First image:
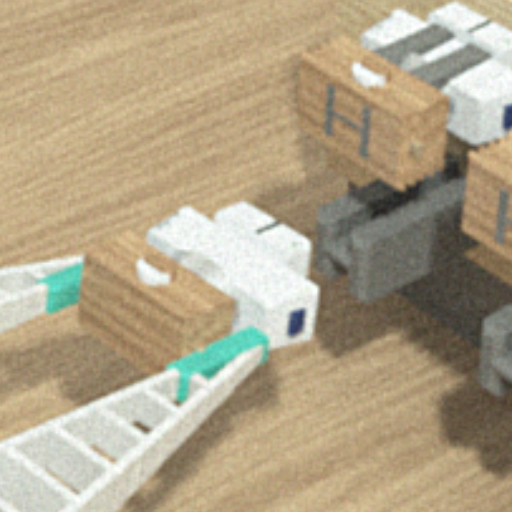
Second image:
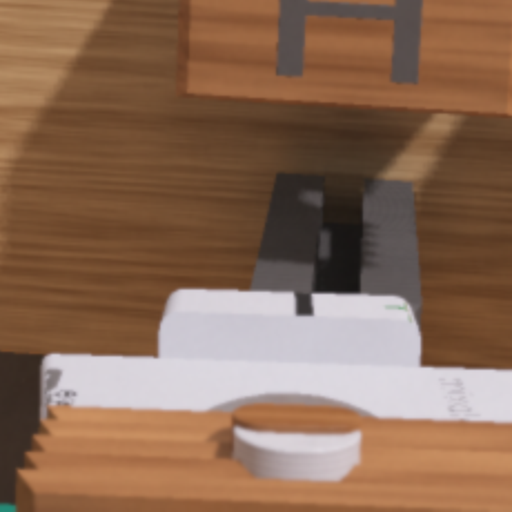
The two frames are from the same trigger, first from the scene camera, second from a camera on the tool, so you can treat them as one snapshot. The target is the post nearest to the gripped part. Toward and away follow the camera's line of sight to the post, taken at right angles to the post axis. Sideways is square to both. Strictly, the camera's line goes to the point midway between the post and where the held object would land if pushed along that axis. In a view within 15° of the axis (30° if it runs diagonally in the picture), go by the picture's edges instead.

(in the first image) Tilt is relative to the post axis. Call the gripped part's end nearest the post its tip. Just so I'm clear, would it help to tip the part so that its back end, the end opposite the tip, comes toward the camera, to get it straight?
No
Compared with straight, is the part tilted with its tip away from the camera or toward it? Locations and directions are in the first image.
It's tilted with its tip away from the camera.
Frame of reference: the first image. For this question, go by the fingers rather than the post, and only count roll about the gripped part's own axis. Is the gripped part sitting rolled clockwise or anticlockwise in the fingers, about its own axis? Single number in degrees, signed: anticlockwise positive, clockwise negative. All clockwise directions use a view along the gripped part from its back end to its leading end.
0
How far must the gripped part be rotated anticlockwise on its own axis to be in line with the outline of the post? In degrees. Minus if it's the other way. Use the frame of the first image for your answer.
-1
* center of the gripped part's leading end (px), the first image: (270, 261)
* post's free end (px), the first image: (336, 258)
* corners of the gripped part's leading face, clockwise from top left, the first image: (241, 199), (311, 241), (299, 324), (230, 280)
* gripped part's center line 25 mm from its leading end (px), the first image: (202, 290)
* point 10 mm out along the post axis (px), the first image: (309, 273)
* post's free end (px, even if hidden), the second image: (330, 386)
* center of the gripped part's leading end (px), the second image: (285, 414)
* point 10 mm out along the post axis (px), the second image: (327, 426)
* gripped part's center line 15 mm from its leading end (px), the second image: (287, 467)
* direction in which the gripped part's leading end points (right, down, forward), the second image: [0.03, -0.02, 1.00]
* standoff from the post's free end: 20.4 mm
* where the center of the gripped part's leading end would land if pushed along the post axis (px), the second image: (296, 333)
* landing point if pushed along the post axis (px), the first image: (326, 232)
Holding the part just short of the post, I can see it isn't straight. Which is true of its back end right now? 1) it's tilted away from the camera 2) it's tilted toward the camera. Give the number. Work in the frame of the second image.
2
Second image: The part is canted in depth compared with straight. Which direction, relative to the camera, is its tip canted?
Away from the camera
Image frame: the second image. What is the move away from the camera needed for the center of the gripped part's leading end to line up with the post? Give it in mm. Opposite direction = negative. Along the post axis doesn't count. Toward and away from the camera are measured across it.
5.6
